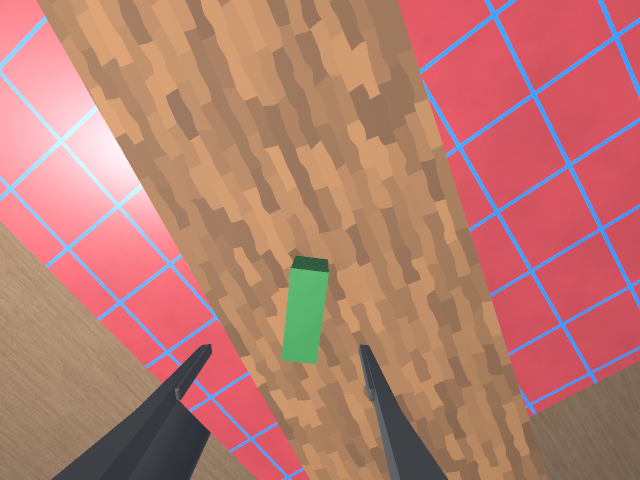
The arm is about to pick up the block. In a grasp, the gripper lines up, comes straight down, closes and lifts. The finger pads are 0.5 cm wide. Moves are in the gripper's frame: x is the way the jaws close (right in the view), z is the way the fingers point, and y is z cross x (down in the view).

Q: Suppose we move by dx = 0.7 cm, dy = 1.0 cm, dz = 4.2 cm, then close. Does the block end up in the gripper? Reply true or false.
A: false

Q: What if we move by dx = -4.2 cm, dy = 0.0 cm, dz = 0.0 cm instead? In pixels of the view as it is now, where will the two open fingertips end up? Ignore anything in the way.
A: (130, 348) and (275, 348)

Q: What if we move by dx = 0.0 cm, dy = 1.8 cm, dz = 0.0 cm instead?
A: (215, 378) and (358, 379)

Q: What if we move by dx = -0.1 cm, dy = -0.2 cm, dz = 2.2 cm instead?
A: (226, 321) and (352, 321)

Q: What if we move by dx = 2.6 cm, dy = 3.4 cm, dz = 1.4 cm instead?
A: (272, 384) and (398, 385)
